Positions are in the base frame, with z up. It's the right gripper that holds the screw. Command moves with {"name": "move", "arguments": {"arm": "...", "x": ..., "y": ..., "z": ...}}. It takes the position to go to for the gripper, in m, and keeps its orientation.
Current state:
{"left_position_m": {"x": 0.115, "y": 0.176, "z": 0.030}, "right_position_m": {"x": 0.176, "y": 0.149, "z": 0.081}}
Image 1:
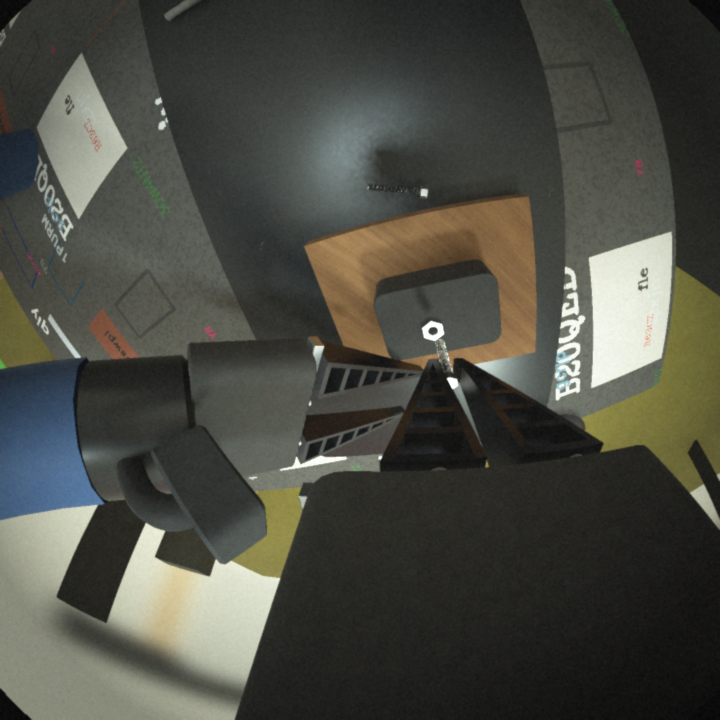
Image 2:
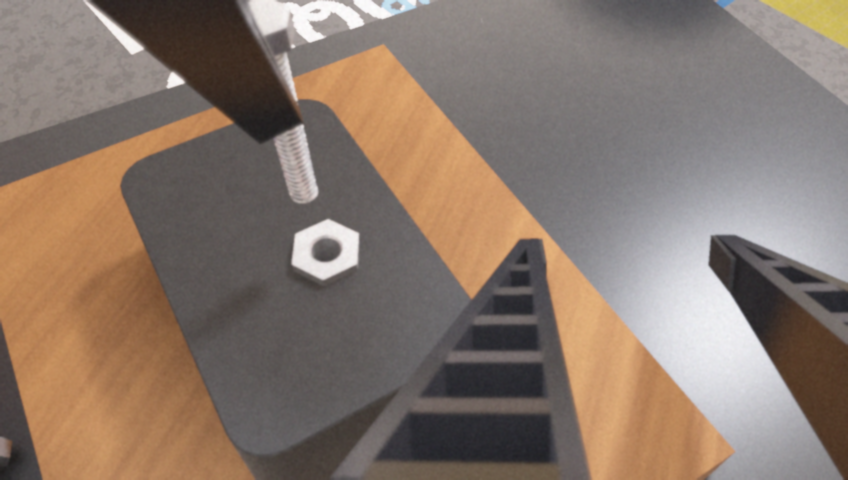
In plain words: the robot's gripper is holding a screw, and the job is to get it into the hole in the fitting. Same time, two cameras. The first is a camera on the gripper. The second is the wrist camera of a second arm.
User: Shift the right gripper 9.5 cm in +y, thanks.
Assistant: {"name": "move", "arguments": {"arm": "right", "x": 0.176, "y": 0.244, "z": 0.081}}
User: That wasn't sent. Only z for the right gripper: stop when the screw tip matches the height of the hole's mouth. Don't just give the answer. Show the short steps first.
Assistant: Now at {"x": 0.176, "y": 0.149, "z": 0.081}
Move by {"x": 0.000, "y": 0.000, "z": -0.015}
x: 0.176 + 0.000 = 0.176
y: 0.149 + 0.000 = 0.149
z: 0.081 - 0.015 = 0.066
So: {"name": "move", "arguments": {"arm": "right", "x": 0.176, "y": 0.149, "z": 0.066}}
